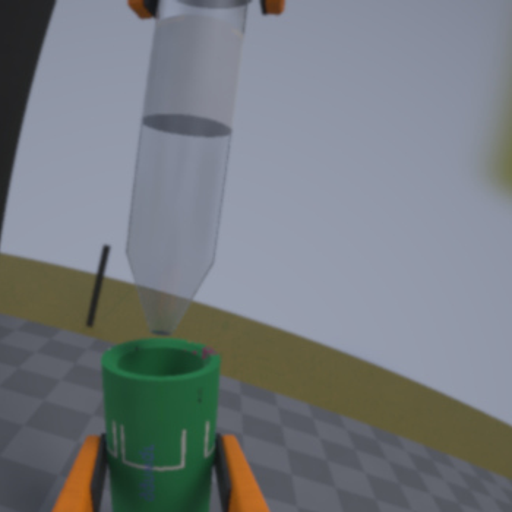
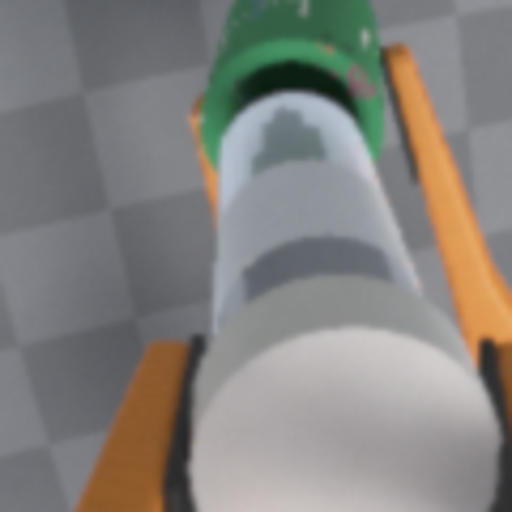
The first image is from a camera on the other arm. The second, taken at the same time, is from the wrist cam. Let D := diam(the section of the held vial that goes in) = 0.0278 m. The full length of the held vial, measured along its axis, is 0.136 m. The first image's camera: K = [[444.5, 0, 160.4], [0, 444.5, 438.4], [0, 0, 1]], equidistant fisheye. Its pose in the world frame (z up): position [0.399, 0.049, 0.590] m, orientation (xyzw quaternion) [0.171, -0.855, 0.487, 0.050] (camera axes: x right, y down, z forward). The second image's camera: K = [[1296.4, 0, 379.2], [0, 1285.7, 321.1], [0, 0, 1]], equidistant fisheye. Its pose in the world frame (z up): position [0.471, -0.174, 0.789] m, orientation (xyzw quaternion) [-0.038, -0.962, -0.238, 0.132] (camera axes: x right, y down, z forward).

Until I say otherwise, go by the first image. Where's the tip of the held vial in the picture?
(160, 332)
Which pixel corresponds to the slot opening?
(160, 356)
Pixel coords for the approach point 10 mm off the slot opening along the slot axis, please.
(160, 327)
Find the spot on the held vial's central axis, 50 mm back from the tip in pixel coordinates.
(179, 179)
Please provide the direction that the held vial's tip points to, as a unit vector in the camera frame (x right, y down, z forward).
[-0.12, 0.89, 0.44]
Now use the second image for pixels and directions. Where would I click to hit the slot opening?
(291, 127)
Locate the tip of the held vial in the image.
(286, 130)
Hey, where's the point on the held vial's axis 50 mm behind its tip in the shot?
(300, 208)
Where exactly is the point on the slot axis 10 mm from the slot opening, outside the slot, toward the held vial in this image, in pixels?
(289, 145)
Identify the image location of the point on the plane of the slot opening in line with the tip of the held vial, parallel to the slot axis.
(288, 117)
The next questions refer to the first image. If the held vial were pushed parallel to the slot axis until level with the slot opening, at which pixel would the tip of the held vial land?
(160, 353)
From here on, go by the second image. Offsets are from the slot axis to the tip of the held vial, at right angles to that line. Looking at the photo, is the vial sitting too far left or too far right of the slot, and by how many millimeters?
Too far left, 0.9 mm
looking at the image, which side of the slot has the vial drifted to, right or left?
left
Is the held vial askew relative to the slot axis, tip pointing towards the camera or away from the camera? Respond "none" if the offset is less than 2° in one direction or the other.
Away
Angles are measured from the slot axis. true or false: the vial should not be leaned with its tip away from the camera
true
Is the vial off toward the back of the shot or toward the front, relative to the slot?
Toward the front
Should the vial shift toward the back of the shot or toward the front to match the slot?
Toward the back
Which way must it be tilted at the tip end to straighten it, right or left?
right
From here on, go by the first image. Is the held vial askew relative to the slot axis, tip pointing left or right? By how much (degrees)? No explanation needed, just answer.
Left, 6.6°
